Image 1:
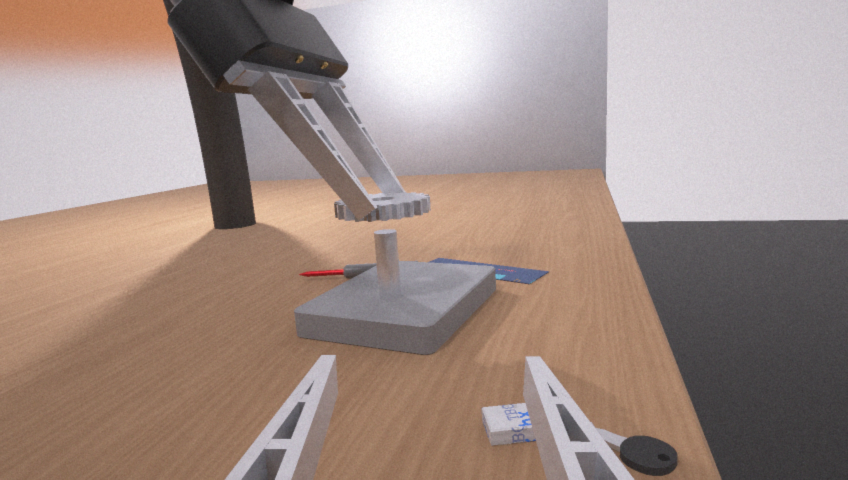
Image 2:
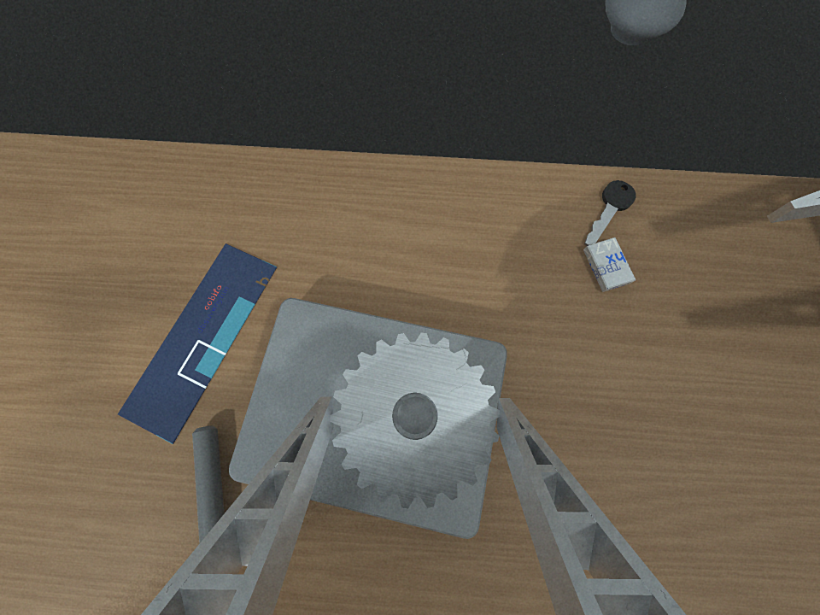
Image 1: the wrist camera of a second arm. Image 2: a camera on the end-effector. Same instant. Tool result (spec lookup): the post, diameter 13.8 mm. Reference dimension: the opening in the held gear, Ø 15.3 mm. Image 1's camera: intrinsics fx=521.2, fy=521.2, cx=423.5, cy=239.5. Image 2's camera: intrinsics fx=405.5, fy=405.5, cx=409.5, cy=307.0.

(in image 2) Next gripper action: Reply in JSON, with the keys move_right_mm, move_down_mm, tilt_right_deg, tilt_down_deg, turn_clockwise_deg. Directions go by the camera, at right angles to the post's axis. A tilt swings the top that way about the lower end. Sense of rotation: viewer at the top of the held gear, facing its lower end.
{"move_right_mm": 0.1, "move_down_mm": -0.3, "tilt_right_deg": 0, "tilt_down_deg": 0, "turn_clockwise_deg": 0}
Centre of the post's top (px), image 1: [385, 231]
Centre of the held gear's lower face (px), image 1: [383, 212]
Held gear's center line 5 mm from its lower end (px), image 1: [382, 204]
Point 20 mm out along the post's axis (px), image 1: [382, 198]
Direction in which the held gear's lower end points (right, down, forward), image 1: [0.06, 0.97, 0.21]
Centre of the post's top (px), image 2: [415, 415]
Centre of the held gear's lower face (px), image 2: [414, 415]
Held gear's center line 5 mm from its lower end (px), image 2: [414, 415]
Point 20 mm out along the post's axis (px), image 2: [415, 414]
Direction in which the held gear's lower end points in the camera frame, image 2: [0.01, 0.26, 0.96]
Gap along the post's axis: 11 mm
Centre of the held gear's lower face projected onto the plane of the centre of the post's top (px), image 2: [415, 416]
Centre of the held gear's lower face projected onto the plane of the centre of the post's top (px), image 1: [384, 231]
